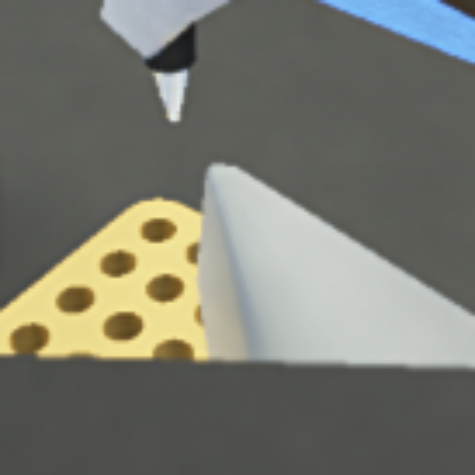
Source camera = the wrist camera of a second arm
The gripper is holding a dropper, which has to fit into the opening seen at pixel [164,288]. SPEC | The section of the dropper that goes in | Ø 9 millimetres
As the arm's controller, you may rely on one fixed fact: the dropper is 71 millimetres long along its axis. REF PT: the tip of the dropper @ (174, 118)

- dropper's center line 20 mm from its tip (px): (169, 46)
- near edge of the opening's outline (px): (166, 302)
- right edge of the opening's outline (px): (184, 286)
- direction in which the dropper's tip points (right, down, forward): [-0.01, 0.78, 0.62]
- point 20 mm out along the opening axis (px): (158, 229)
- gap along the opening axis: 42.4 mm
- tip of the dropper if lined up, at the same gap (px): (150, 155)
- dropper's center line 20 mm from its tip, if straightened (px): (167, 46)
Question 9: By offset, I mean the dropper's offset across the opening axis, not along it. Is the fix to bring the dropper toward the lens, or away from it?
Toward the lens, 13.4 mm.
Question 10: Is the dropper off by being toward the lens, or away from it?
Away from the lens, 13.4 mm.
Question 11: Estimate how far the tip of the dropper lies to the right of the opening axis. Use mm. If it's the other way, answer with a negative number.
6.1
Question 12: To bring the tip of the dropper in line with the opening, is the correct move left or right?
left
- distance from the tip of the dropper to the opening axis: 14.8 mm
